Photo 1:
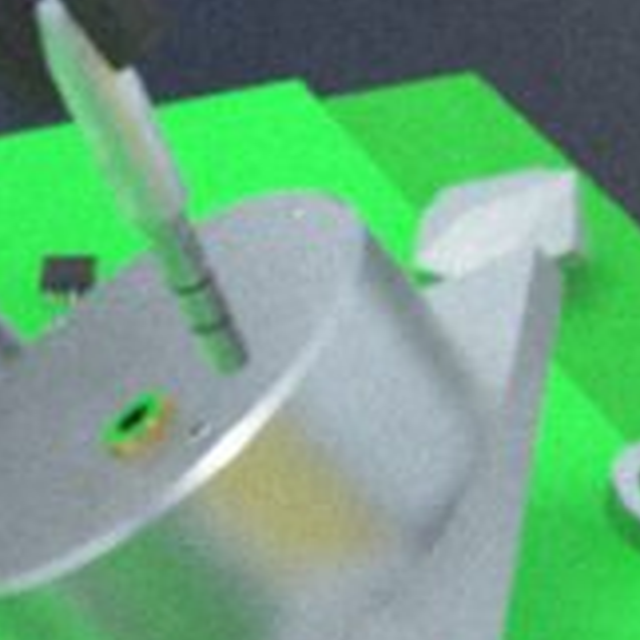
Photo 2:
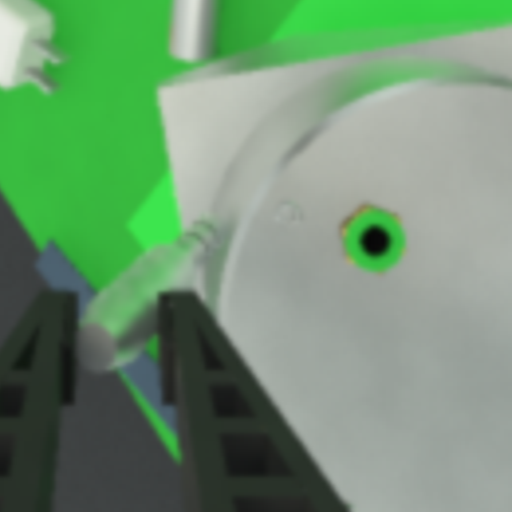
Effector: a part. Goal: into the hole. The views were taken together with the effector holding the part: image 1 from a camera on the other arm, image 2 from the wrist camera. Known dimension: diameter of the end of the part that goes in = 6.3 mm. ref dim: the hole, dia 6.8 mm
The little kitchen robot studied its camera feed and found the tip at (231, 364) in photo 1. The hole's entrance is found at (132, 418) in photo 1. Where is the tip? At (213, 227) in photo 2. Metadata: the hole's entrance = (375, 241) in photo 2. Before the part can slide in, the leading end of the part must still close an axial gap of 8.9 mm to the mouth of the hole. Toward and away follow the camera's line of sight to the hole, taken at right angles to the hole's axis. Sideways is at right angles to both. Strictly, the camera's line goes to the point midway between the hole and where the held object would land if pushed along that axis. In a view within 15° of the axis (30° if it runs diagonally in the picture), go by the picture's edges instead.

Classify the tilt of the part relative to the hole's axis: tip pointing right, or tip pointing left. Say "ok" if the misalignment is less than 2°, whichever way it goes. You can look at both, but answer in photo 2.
right
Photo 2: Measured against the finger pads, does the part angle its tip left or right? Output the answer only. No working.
right
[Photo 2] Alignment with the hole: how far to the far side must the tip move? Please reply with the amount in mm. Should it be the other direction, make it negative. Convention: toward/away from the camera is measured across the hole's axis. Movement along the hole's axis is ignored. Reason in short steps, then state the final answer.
Photo 2: tip at (213, 227), hole at (375, 241)
Photo 1: tip at (231, 364), hole at (132, 418)
Let g be the gap along the axis, d the offset away from photo 2's camera, and s the offset to the right in photo 2
s ≈ -26.4 mm
In photo 2 it looks -21.3 mm out along the axis: 0.37 g + 0.91 d + 0.15 s = -21.3
In photo 1 it looks -3.5 mm out along the axis: 0.92 g + 0.35 d + 0.14 s = -3.5
Solving: g = 8.8 mm, d = -22.6 mm
Final answer: 22.6
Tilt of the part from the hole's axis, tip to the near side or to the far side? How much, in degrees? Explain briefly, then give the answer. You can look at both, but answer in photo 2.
Tip at (213, 227)
50 mm back along its center line: (128, 313)
If it were straight, that would be at (247, 329)
The difference has a component of 69.2 px to the near side
At about 6.96 px/mm, that's 69.2 / 6.96 = 9.9 mm
Its rear end leans asin(9.9 / 50) = 11° that way, so its tip points to the far side
Final answer: 11° to the far side
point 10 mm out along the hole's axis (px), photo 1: (95, 376)
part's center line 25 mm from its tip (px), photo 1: (169, 233)
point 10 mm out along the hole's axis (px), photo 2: (389, 257)
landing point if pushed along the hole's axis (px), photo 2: (209, 214)
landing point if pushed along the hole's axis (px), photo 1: (268, 407)
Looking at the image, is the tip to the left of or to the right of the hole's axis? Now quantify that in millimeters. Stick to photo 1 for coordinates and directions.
17.2 mm right
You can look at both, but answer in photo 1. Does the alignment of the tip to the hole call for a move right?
no
